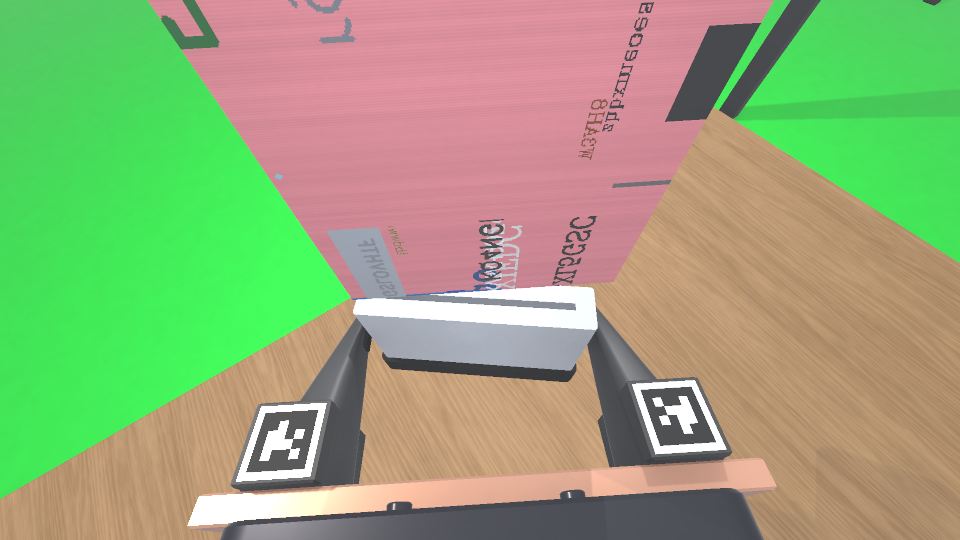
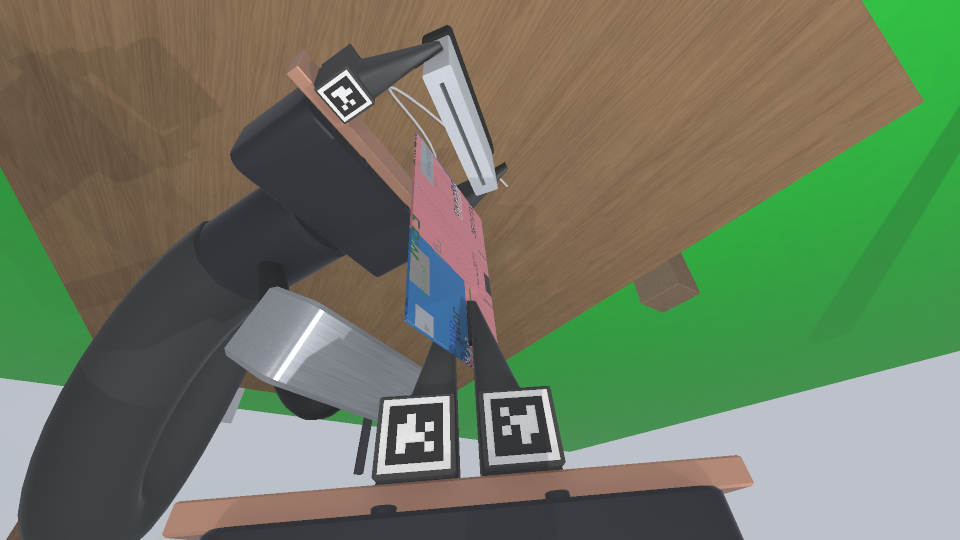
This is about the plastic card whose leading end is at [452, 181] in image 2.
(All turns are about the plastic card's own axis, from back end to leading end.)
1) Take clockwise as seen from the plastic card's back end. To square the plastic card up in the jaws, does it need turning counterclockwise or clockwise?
clockwise
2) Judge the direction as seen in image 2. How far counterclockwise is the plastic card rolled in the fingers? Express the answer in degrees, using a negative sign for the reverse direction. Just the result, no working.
29
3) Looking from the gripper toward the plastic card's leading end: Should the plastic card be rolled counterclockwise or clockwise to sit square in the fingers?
clockwise
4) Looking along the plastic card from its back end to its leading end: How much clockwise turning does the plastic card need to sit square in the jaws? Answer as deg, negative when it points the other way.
29
